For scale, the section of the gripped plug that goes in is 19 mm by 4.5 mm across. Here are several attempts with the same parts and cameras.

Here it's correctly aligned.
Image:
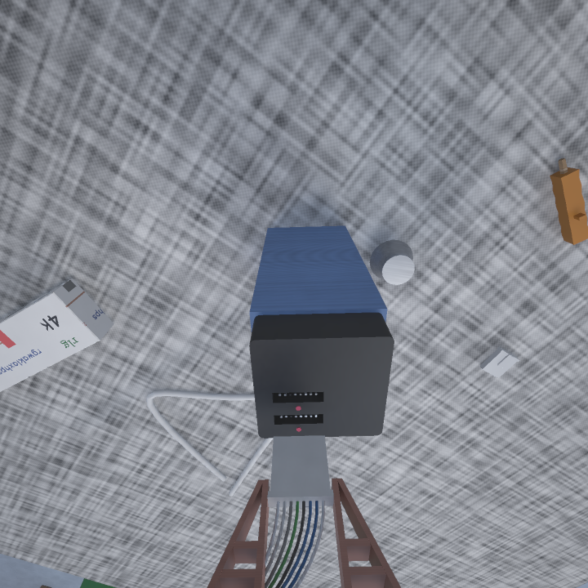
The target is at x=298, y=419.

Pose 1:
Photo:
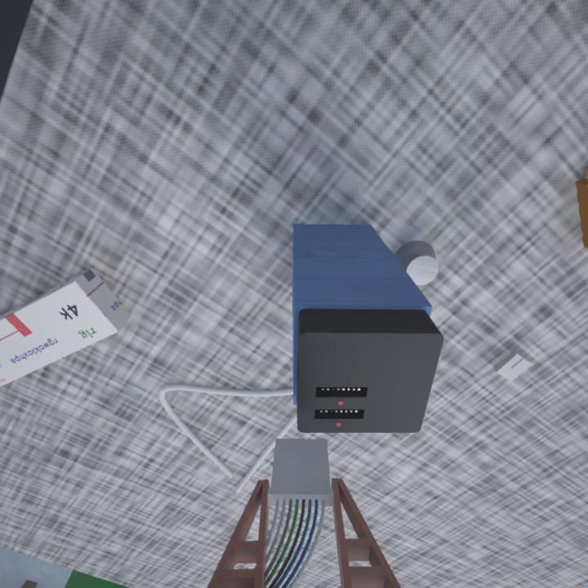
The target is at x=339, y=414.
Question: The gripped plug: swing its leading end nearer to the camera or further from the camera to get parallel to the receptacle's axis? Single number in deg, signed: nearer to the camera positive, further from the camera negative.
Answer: 6
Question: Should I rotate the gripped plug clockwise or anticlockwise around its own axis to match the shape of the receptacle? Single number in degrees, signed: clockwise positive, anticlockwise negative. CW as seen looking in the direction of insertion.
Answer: 2
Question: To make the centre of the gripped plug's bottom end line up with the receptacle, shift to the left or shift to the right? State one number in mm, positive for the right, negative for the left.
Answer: 16
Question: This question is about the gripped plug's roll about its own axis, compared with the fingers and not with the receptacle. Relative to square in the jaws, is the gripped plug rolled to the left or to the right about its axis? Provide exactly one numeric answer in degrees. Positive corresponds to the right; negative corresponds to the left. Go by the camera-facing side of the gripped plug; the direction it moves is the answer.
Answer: 0
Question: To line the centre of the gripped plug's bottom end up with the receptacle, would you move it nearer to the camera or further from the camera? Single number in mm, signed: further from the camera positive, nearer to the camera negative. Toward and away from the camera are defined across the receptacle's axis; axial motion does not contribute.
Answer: -2
